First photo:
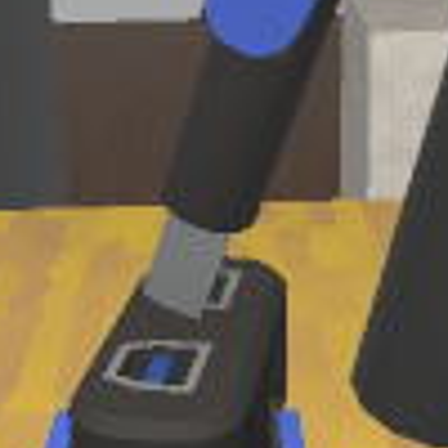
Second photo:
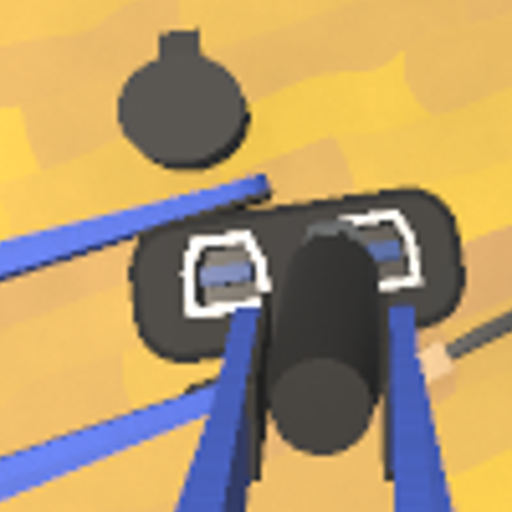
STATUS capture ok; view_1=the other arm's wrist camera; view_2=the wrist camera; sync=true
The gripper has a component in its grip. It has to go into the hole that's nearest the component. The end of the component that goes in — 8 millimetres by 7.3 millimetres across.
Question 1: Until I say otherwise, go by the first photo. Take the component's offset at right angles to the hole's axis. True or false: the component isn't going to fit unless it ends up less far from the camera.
False

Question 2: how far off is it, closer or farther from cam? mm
closer, 5 mm

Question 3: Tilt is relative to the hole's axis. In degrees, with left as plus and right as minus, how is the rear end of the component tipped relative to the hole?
-18.4°

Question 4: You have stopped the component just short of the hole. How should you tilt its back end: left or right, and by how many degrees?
Left, 18.4°

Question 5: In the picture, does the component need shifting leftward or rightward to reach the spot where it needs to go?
It needs shifting rightward.

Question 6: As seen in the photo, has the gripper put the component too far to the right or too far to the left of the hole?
It has put it too far to the left.

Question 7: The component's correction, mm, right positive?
2 mm

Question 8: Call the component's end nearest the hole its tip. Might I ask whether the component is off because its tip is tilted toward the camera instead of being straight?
No

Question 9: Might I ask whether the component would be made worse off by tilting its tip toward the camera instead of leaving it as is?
No
